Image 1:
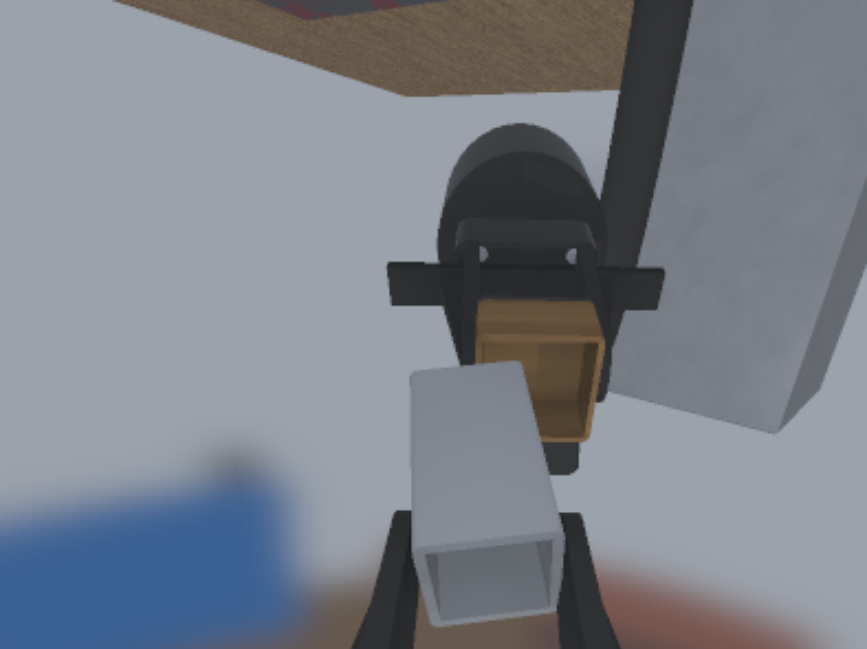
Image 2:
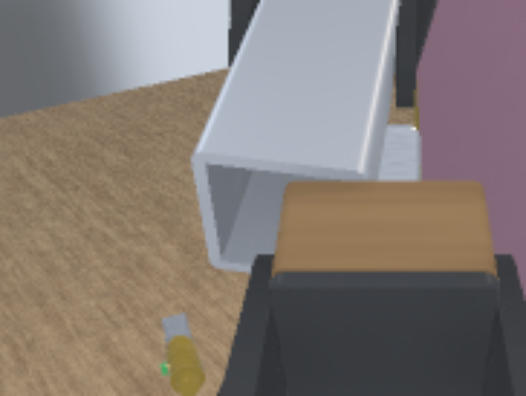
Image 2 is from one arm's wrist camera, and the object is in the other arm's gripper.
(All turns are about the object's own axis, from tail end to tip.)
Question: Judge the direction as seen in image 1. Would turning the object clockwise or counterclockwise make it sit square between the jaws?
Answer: Clockwise
